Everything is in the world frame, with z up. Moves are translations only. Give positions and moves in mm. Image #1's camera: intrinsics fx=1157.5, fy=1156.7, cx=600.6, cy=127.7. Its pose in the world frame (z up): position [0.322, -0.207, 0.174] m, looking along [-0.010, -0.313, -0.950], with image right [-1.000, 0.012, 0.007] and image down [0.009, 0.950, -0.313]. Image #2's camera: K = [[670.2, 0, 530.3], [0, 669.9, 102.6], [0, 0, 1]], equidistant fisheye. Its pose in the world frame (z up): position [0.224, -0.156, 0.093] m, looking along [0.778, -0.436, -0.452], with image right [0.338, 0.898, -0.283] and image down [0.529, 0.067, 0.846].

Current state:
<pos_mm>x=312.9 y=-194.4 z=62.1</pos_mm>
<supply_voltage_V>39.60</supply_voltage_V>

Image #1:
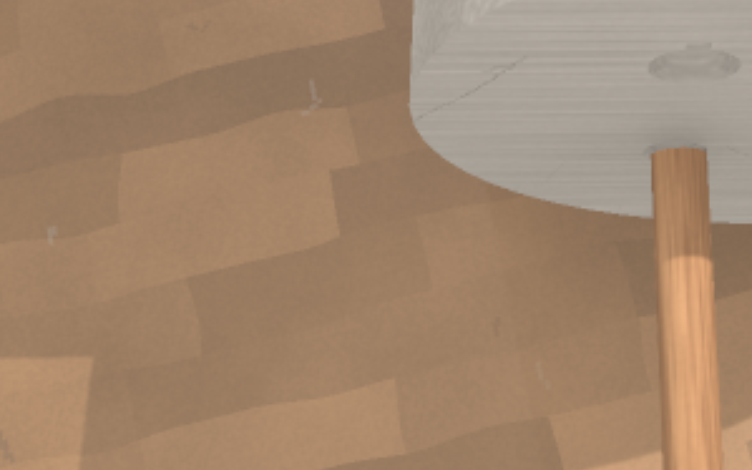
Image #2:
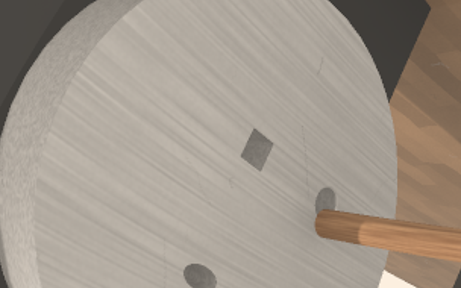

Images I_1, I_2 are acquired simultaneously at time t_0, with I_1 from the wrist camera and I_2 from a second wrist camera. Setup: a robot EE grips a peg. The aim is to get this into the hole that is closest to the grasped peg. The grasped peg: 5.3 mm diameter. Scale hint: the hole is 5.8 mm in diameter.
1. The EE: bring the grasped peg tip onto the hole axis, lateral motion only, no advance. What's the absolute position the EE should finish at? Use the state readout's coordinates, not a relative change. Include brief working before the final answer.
Now at x=312.9 y=-194.4 z=62.1
Move by x=0.1 y=0.0 z=-3.8
x: 312.9 + 0.1 = 313.0
y: -194.4 + 0.0 = -194.4
z: 62.1 - 3.8 = 58.3
So: x=313.0 y=-194.4 z=58.3
